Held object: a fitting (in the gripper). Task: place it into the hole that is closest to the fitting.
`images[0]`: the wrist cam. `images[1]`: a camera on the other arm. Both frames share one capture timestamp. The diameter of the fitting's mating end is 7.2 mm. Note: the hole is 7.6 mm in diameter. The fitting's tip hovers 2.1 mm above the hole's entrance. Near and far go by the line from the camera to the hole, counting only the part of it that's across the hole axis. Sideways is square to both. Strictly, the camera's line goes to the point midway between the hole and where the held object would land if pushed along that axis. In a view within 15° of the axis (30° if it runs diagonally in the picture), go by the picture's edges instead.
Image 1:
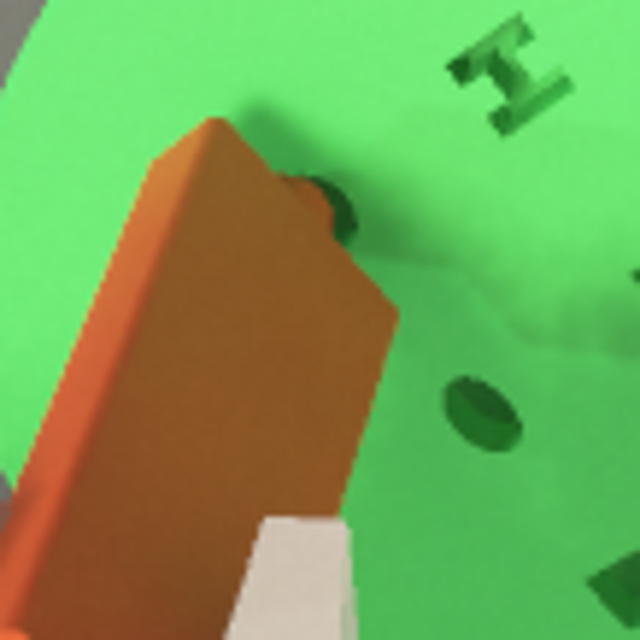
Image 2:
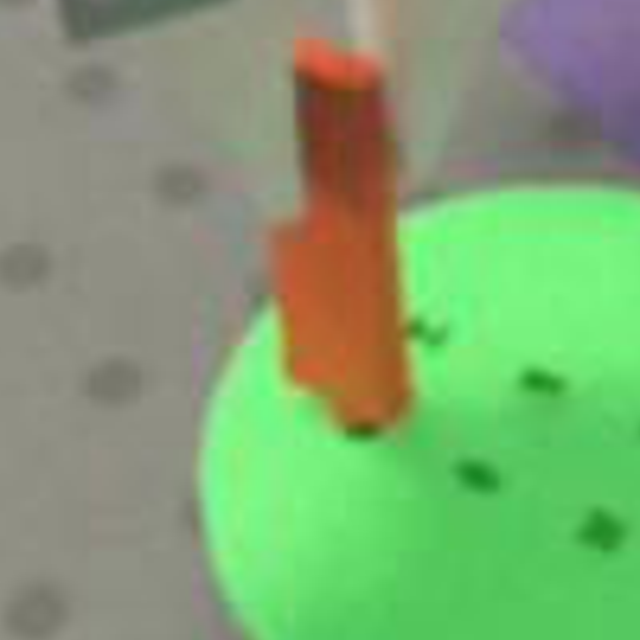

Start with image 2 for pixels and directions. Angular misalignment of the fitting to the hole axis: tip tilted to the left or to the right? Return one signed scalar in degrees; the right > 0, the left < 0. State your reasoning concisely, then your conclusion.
Tip at (350, 411)
50 mm back along its center line: (326, 154)
If it were straight, that would be at (311, 171)
The difference has a component of 17.3 px to the right
At about 7.79 px/mm, that's 17.3 / 7.79 = 2.2 mm
Its back end leans asin(2.2 / 50) = 3° that way, so its tip points to the left
So: -3
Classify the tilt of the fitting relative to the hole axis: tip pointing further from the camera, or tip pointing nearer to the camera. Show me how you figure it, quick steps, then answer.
If it were straight, the fitting would be seen about 38° from end-on
It's seen about 41° from end-on
Its back end leans 41 - 38 = 3° further from the camera, so its tip points nearer to the camera
So: Nearer
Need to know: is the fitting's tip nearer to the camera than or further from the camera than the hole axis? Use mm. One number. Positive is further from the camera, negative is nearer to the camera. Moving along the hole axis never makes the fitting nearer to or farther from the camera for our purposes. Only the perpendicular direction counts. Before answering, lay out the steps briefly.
Image 2: tip at (350, 411), hole at (360, 423)
Image 1: tip at (287, 217), hole at (307, 220)
Let g be the gap along the axis, d the offset away from image 2's camera, and s the offset to the right in image 2
s ≈ -1.3 mm
In image 2 it looks 2.0 mm out along the axis: 0.61 g + 0.79 d = 2.0
In image 1 it looks 0.4 mm out along the axis: 0.48 g - 0.86 d - 0.17 s = 0.4
Solving: g = 2.1 mm, d = 0.9 mm
So: +0.9
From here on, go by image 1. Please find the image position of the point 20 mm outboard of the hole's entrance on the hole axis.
(252, 349)
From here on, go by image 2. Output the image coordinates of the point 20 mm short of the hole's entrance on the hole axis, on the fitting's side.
(347, 338)
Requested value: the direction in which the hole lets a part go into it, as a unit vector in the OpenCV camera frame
[0.03, 0.49, 0.87]
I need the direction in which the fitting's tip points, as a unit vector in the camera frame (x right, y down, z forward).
[-0.01, 0.54, 0.84]
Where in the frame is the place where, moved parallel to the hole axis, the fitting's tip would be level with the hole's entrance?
(351, 419)
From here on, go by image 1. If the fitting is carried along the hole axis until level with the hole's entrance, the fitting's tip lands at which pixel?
(292, 205)
